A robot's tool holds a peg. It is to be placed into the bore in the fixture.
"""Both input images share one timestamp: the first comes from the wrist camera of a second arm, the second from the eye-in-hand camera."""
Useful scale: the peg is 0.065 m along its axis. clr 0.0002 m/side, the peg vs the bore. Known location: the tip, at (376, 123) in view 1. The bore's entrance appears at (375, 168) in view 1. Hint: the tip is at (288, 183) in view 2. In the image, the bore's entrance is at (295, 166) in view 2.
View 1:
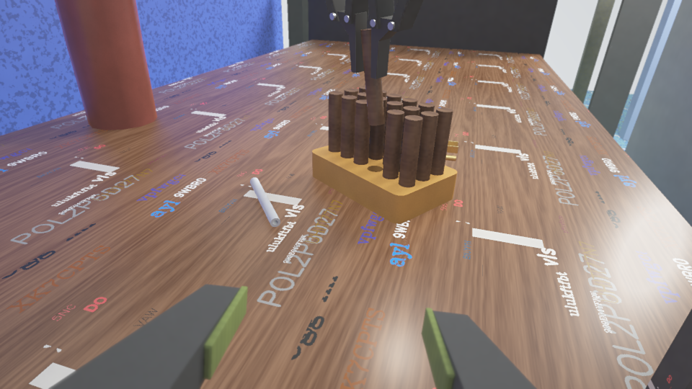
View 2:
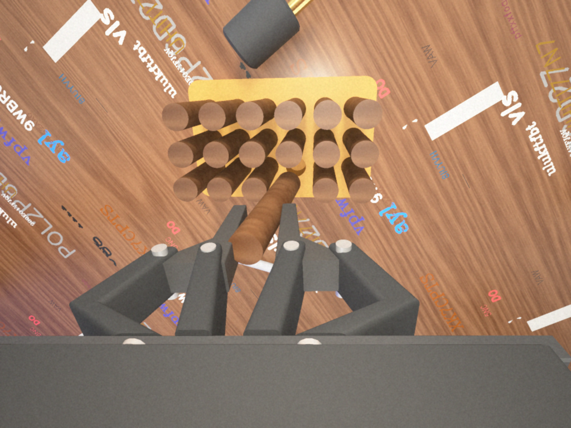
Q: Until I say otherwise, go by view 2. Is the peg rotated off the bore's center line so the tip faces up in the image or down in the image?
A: Up

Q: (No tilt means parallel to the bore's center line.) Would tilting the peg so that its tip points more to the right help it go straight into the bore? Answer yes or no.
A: no
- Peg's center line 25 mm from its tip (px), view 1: (374, 89)
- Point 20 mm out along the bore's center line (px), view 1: (376, 144)
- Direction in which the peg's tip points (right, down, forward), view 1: [0.11, 0.91, 0.41]
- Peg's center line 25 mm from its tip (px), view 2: (276, 201)
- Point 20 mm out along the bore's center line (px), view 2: (293, 174)
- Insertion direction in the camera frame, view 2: [0.09, -0.36, 0.93]
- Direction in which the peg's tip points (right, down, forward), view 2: [0.23, -0.41, 0.88]
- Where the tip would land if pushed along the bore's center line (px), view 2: (293, 166)
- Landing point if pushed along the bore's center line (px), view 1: (373, 168)

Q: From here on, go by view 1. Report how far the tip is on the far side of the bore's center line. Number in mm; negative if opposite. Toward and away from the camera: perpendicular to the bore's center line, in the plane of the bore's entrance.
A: 0.9

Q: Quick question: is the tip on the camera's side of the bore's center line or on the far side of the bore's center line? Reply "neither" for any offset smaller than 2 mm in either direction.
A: neither
